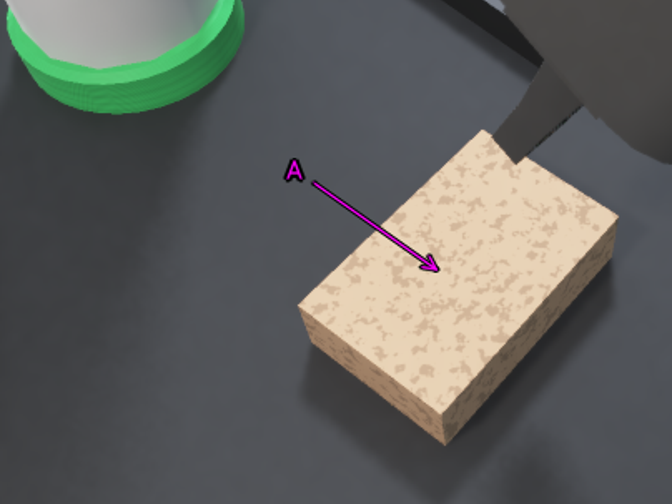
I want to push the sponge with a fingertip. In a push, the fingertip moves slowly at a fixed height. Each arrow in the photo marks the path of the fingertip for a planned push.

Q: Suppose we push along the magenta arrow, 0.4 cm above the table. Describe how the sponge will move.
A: It slides along with almost no turn.
